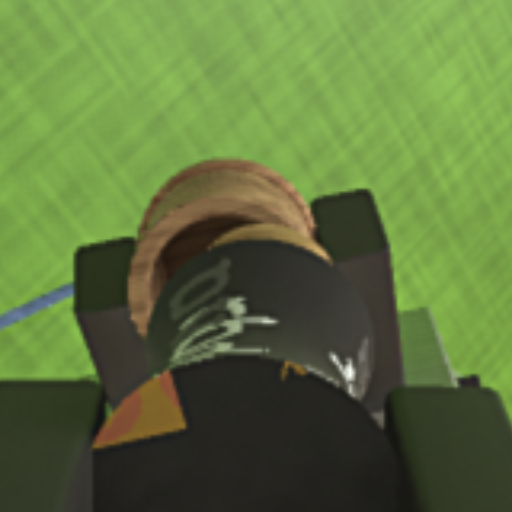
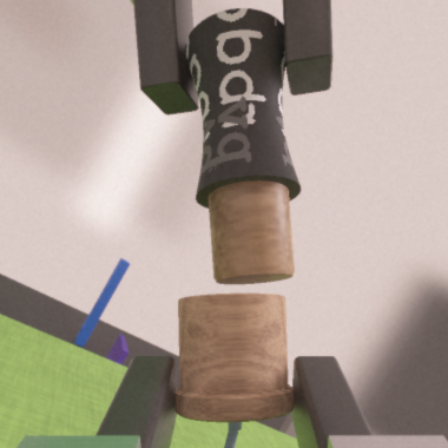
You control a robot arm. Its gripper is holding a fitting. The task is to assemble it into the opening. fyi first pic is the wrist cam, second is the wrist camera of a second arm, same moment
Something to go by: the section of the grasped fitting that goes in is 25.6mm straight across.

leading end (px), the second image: (254, 279)
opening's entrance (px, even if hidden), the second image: (231, 298)
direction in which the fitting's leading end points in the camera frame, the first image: [0.04, -0.26, 0.96]
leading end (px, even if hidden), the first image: (265, 295)
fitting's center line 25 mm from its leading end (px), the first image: (260, 345)
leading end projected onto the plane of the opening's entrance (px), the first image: (265, 286)

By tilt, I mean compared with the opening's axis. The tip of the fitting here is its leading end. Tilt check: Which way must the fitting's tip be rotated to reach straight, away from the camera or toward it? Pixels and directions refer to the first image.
The tip must be rotated 2° away from the camera.

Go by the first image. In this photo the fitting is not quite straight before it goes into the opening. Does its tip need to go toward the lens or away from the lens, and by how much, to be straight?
Away from the lens, 2°

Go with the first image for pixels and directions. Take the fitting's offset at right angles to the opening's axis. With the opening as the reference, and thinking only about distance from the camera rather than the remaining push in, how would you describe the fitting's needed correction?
Further from the camera
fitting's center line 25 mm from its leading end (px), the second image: (248, 201)
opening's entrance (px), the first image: (223, 290)

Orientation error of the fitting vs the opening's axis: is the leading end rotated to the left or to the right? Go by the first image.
right

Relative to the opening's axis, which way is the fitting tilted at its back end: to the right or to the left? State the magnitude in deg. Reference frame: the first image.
2° left
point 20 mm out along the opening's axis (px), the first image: (219, 324)
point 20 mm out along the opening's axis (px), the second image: (230, 236)
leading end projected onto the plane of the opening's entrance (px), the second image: (254, 298)
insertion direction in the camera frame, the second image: [0.03, 1.00, -0.04]

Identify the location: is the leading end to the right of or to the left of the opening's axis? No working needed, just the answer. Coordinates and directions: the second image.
right

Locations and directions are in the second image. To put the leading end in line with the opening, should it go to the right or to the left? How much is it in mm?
7.3 mm left
